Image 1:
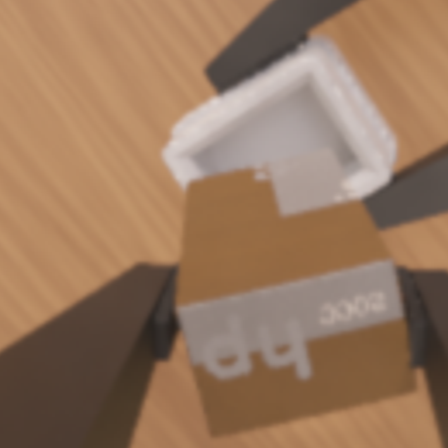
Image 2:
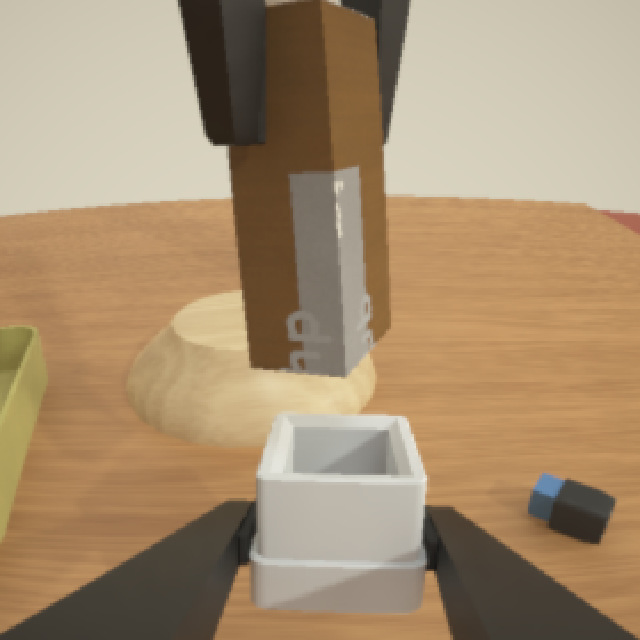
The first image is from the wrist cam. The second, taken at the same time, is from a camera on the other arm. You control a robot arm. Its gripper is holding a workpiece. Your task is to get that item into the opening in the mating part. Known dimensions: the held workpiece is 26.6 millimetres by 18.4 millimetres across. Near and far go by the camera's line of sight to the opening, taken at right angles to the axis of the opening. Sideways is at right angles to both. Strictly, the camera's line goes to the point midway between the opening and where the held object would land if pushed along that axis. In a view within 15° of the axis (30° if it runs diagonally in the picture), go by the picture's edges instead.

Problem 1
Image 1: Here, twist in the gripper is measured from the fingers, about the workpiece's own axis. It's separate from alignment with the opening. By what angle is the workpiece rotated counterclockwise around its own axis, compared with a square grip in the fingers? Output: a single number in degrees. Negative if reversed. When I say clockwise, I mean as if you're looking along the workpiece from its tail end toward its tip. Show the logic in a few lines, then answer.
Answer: Across its tip, its midline runs from (198, 227) to (340, 194)
Square in the fingers, that would run from (197, 211) to (341, 210)
So it's rolled about 13° counterclockwise
So: +13
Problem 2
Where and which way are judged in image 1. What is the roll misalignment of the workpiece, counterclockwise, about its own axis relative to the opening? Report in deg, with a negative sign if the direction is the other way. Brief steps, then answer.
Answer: Across its tip, its midline runs from (198, 227) to (340, 194)
Matched to the opening, that would run from (209, 250) to (330, 171)
So it's rolled about 21° clockwise
So: -21
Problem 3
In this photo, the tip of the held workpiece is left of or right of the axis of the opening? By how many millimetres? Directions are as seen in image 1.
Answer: right, 2.3 mm
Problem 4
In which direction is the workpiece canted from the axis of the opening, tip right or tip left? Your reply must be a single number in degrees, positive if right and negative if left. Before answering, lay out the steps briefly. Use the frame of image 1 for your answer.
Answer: Tip at (269, 211)
50 mm back along its center line: (292, 316)
If it were straight, that would be at (226, 323)
The difference has a component of 58.4 px right
At about 7.5 px/mm, that's 58.4 / 7.5 = 7.8 mm
Its tail end leans asin(7.8 / 50) = 9° that way, so its tip points left
So: -9
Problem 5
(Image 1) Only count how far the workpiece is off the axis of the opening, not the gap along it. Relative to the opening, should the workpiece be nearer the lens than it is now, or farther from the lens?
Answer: Nearer
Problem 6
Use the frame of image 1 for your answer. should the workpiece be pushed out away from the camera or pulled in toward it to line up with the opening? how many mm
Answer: pulled in toward the camera, 3.0 mm
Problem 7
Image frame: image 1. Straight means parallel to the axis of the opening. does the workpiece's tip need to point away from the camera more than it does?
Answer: no
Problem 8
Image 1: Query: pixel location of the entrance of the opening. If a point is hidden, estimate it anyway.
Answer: (275, 165)
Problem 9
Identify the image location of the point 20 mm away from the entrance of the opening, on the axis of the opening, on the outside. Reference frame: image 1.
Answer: (263, 193)
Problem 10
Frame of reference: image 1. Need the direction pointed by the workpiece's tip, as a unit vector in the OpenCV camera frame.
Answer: [-0.03, -0.17, 0.99]
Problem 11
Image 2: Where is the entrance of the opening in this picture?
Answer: (341, 442)
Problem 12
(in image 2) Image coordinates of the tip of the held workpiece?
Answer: (325, 347)
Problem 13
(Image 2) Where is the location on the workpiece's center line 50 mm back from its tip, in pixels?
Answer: (305, 80)
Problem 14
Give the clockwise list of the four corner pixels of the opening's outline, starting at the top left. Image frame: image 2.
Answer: (293, 418), (388, 420), (401, 471), (282, 468)
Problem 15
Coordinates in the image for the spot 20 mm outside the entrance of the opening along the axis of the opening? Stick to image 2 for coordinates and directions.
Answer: (344, 342)
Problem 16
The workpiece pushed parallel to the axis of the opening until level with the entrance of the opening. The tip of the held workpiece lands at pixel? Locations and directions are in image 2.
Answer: (323, 439)
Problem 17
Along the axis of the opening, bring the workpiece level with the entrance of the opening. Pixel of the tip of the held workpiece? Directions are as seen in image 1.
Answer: (280, 183)
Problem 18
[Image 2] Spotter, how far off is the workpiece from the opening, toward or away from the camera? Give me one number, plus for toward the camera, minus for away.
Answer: -1.1 mm
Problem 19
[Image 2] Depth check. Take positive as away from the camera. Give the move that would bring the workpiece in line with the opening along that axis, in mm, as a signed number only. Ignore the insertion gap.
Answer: -1.1
